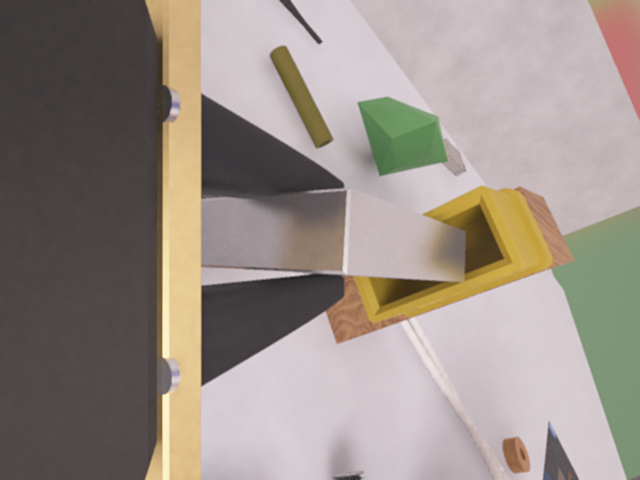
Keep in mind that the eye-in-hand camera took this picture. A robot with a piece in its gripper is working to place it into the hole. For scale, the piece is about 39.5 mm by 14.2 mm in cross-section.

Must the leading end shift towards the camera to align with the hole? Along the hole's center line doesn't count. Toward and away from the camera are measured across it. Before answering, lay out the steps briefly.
Leading end at (400, 255), hole at (423, 259)
Gap along the axis ≈ 2.8 mm
Pushed straight in, it lands at (404, 255)
Its miss has a component of 18.7 px away from the camera
Scale that way ≈ 3.04 px/mm
Offset = 18.7 / 3.04 = 6.2 mm
Final answer: yes
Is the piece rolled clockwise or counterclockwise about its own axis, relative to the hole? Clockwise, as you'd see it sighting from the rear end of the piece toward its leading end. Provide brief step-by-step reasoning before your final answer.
Across its leading end, its midline runs from (399, 277) to (401, 233)
Matched to the hole, that would run from (407, 275) to (393, 235)
So it's rolled about 23° clockwise
Final answer: clockwise
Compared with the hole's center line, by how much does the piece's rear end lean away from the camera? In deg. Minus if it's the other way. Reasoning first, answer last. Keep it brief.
Leading end at (400, 255)
50 mm back along its center line: (305, 239)
If it were straight, that would be at (301, 261)
The difference has a component of 4.6 px towards the camera
At about 3.69 px/mm, that's 4.6 / 3.69 = 1.2 mm
Its rear end leans asin(1.2 / 50) = 1° that way, so its leading end points away from the camera
Final answer: -1
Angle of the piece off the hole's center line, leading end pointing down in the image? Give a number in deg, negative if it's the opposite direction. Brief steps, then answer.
Leading end at (400, 255)
50 mm back along its center line: (305, 239)
If it were straight, that would be at (301, 261)
The difference has a component of 21.8 px up in the image
At about 4.63 px/mm, that's 21.8 / 4.63 = 4.7 mm
Its rear end leans asin(4.7 / 50) = 5° that way, so its leading end points down in the image
Final answer: 5
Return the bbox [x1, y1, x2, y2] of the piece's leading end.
[345, 233, 464, 280]
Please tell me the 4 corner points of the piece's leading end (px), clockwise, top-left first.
(347, 234), (464, 233), (463, 280), (345, 274)
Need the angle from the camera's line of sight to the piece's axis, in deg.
24°
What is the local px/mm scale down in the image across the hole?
3.3
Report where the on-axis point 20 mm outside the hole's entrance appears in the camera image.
(394, 261)
